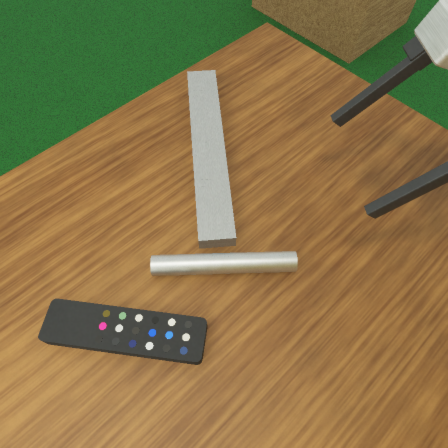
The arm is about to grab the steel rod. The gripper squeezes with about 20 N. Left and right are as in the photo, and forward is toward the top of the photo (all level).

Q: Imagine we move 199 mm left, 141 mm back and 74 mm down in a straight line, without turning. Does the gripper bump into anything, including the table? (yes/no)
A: yes
